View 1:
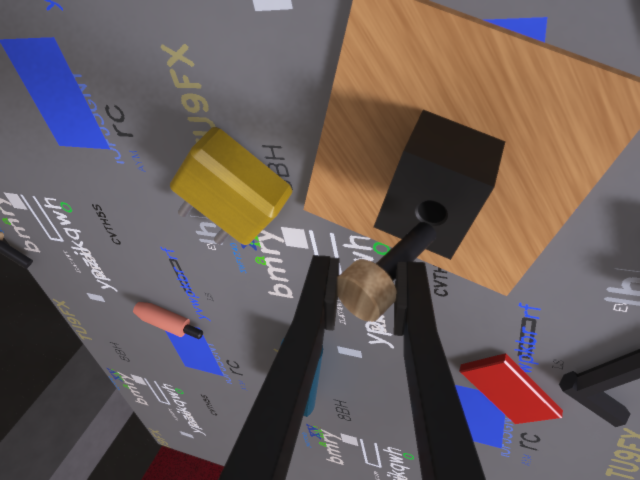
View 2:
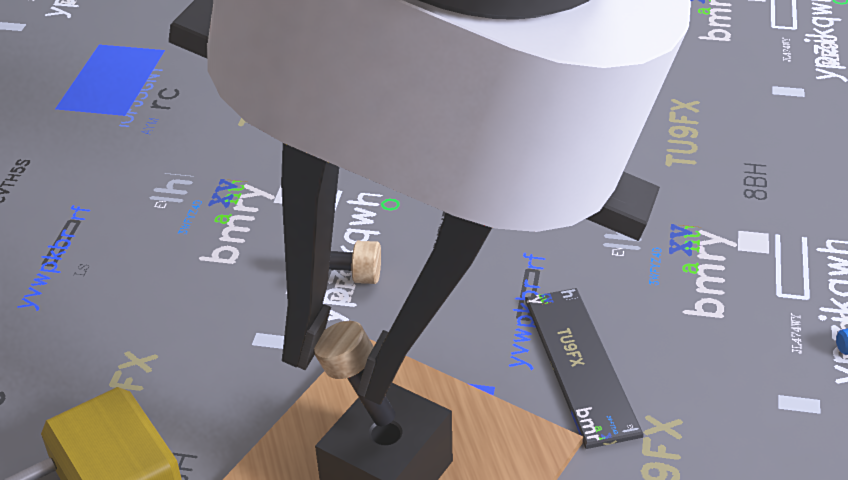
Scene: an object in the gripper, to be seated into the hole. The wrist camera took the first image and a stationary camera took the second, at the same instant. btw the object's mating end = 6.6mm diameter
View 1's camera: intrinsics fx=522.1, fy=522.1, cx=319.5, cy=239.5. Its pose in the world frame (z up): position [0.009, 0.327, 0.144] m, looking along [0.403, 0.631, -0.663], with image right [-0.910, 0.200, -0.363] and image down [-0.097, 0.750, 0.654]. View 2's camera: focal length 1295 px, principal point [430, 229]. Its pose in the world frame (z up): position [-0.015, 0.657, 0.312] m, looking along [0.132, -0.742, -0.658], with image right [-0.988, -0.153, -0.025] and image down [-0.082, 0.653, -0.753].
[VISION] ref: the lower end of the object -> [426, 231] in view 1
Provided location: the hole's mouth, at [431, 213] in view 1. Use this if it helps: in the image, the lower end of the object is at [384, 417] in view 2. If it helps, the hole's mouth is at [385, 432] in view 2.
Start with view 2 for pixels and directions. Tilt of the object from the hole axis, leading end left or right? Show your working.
Leading end at [384, 417]
30 mm back along its center line: [339, 343]
If it were straight, that would be at [379, 343]
The difference has a component of 39.5 px left
At about 3.76 px/mm, that's 39.5 / 3.76 = 10.5 mm
Its tail end leans asin(10.5 / 30) = 20° that way, so its leading end points right
Answer: Right
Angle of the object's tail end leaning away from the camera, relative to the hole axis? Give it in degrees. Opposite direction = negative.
6
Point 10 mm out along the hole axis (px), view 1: [423, 235]
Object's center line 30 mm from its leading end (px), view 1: [359, 296]
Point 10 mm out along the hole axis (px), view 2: [383, 409]
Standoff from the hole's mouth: 7.4 mm
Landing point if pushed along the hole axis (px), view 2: [386, 434]
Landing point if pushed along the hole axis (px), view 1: [432, 215]
